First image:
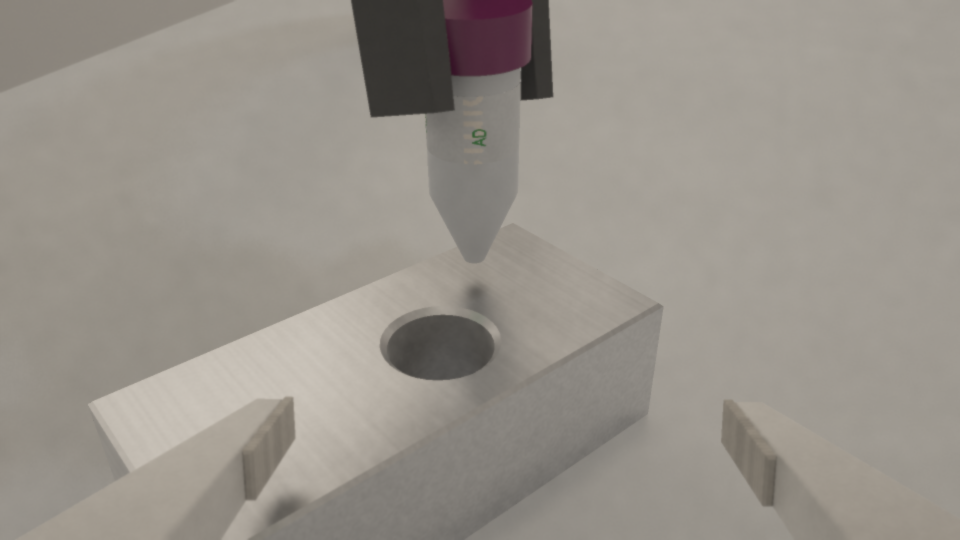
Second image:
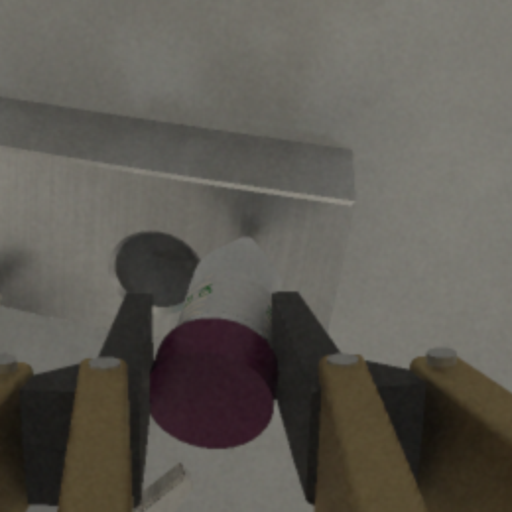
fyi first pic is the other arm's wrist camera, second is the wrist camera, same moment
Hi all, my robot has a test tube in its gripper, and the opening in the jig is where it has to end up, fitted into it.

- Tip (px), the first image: [474, 257]
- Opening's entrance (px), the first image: [440, 340]
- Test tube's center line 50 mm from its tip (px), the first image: [471, 47]
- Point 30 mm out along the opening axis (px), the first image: [435, 215]
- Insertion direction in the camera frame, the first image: [0.00, 0.84, 0.54]
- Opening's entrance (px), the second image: [156, 273]
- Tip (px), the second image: [245, 245]
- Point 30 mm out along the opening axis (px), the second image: [129, 340]
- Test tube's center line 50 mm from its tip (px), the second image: [215, 373]
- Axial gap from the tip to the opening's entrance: 5 mm
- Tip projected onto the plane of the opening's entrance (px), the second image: [247, 236]
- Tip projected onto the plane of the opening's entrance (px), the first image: [474, 274]
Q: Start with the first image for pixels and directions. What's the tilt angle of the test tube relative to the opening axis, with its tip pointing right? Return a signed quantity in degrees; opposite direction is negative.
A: 0
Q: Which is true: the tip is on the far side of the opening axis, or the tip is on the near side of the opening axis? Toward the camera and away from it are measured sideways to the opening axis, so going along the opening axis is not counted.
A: Far side
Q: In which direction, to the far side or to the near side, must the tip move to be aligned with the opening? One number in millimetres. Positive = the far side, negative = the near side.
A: -26
